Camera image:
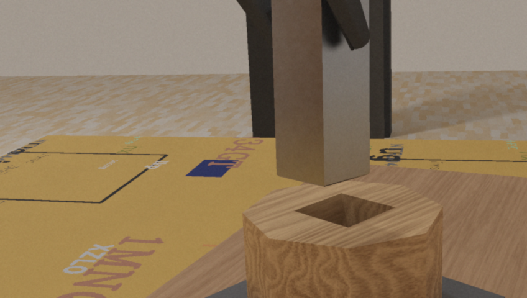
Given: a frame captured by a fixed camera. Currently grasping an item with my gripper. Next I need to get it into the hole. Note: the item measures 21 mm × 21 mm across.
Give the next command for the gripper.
Swing the item's tail end 3° toward the viewer, pivoting on its tip. Move the item 6.7 mm to the right and 7.1 mm away from the viewer. Then push it straight in.
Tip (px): [323, 175]
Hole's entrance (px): [344, 209]
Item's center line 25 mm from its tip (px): [321, 98]
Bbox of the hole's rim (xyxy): [293, 193, 395, 227]
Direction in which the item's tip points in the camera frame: [0.03, 0.98, 0.20]
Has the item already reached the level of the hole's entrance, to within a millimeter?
No
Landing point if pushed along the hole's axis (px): [324, 216]
